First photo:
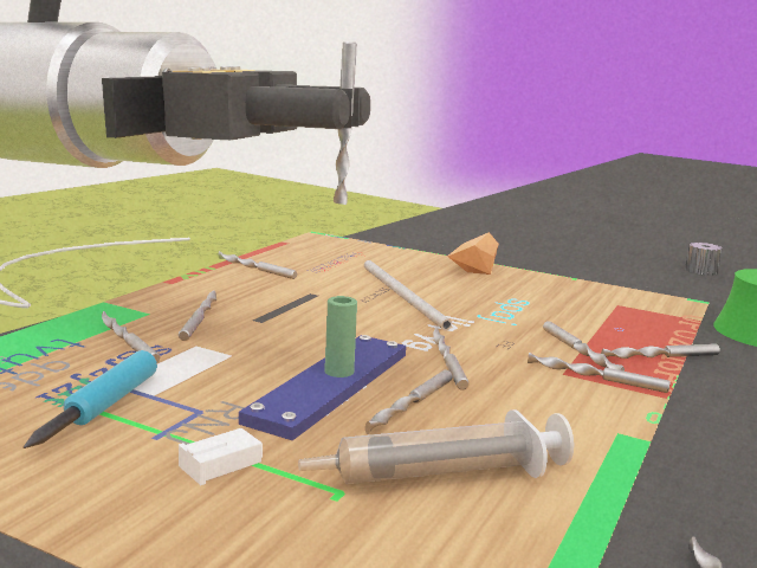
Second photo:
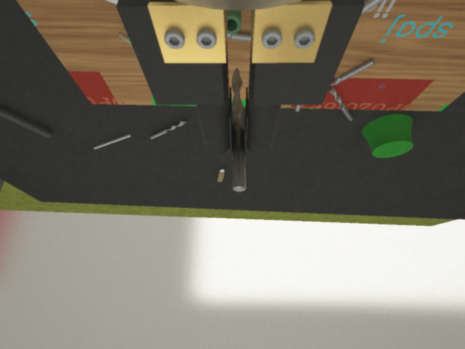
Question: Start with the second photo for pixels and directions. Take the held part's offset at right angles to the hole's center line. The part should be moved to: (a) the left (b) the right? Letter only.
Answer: a
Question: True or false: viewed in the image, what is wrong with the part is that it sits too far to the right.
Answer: True
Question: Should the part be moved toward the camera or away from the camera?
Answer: away from the camera
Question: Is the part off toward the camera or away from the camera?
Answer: toward the camera
